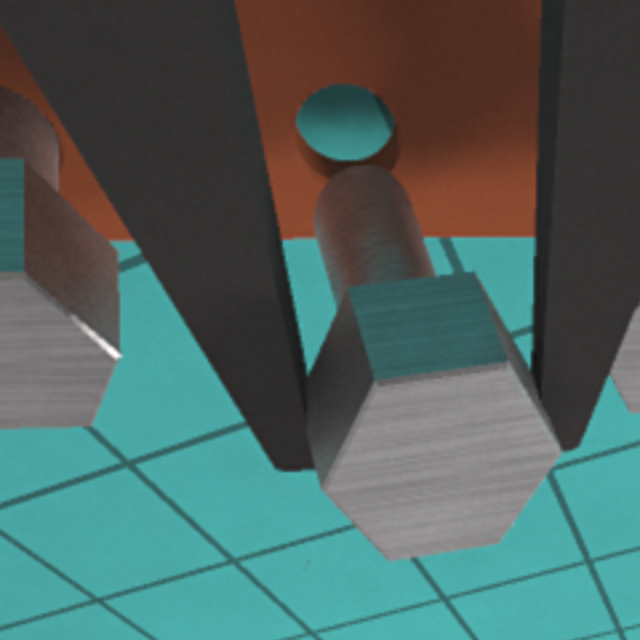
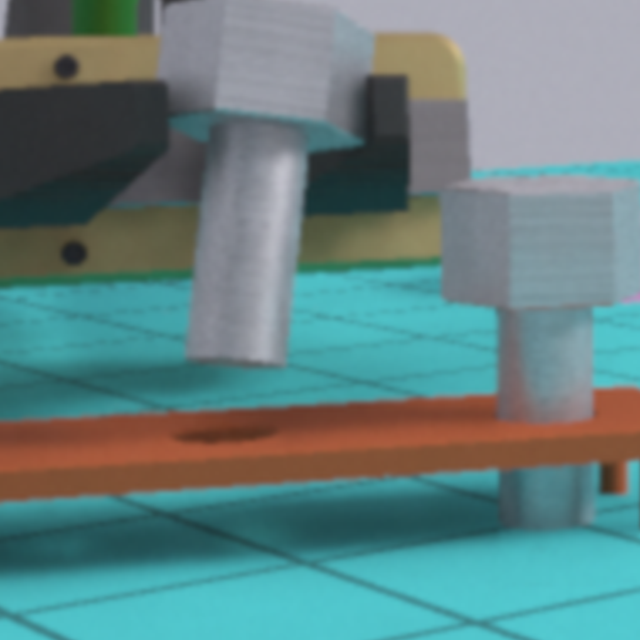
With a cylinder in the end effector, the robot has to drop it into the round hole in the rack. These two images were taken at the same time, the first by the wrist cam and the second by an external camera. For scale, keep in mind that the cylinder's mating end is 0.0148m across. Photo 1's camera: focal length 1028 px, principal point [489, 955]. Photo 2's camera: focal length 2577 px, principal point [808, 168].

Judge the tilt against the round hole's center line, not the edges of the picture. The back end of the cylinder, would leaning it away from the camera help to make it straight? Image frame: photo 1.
Yes
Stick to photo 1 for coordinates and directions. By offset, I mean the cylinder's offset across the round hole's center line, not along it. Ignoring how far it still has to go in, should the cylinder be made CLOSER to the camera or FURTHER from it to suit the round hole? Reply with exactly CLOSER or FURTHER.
CLOSER
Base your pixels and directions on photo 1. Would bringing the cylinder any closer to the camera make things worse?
No
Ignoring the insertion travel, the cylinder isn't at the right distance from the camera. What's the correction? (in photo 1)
Bring it closer to the camera.
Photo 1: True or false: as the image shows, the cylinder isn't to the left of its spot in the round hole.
True
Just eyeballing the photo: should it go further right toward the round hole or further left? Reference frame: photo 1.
It should go further left.
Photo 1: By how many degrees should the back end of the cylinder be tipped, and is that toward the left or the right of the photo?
9°, toward the left.
